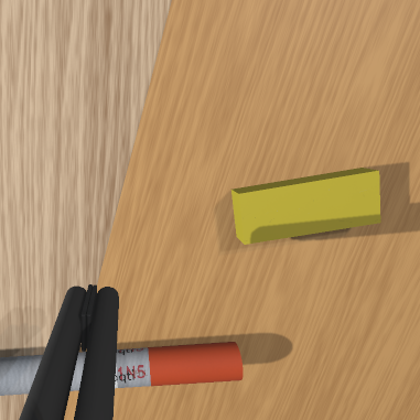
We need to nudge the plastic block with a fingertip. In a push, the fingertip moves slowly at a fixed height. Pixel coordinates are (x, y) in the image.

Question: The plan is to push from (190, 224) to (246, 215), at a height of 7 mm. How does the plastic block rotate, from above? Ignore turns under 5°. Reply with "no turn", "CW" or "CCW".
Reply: no turn

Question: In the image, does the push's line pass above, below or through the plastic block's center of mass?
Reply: Through it

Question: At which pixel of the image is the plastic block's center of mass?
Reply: (303, 205)
